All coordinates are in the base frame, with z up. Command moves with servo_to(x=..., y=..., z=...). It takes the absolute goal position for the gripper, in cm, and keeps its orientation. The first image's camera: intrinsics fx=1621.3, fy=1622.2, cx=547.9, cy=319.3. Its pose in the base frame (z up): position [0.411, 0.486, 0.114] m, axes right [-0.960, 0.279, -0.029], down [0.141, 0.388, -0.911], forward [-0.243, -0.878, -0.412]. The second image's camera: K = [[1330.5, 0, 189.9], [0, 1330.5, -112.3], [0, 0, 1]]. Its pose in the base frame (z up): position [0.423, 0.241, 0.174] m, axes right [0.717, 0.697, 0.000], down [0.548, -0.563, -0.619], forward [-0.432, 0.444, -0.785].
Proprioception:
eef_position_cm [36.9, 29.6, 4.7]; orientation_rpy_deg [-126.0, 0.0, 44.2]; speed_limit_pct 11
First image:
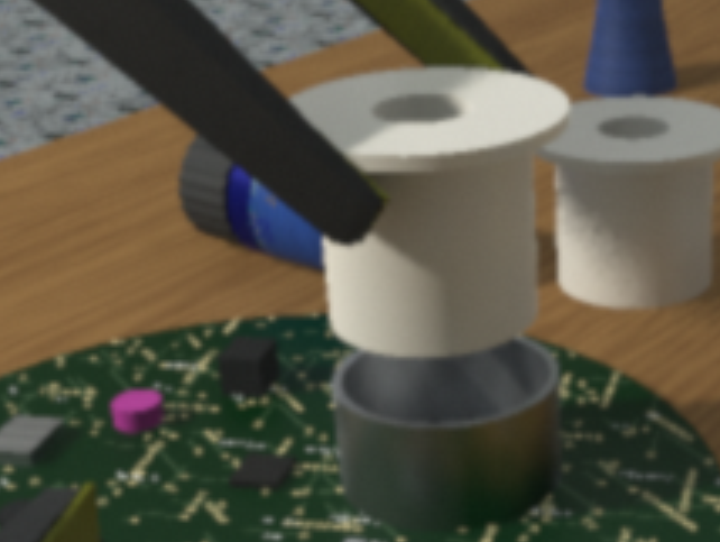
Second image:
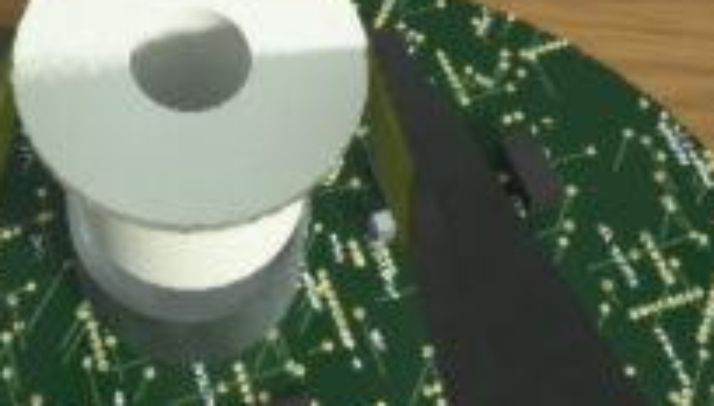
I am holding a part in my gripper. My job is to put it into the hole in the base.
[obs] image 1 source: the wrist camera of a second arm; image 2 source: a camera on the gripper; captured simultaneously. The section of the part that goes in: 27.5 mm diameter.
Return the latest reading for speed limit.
11%
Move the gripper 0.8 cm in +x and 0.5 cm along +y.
servo_to(x=37.7, y=30.1, z=4.7)
